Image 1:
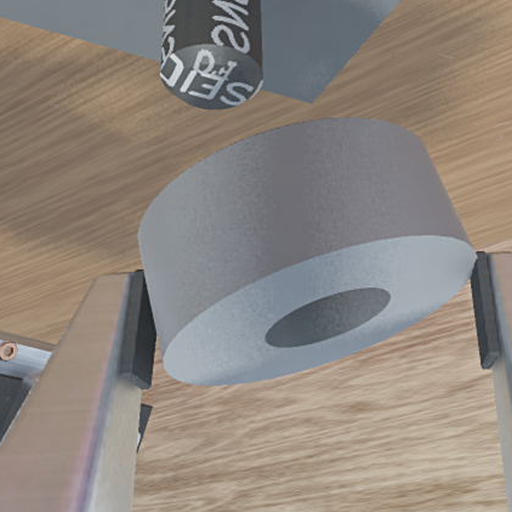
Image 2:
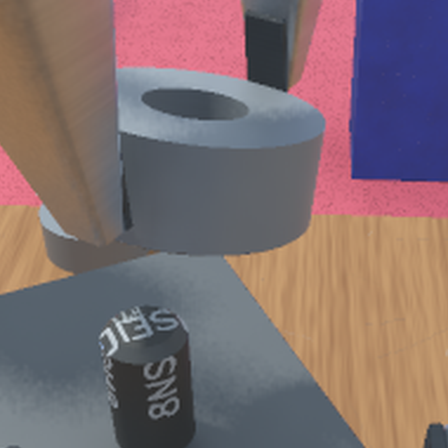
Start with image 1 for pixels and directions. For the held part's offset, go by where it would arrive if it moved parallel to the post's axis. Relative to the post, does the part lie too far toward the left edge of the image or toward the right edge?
It lies too far toward the right edge.
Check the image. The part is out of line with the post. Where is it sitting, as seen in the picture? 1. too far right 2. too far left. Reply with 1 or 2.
1
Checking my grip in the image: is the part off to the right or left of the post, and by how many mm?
Right, 11 mm
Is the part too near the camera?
No
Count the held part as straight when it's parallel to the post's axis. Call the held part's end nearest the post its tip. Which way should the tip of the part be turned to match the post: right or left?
Right
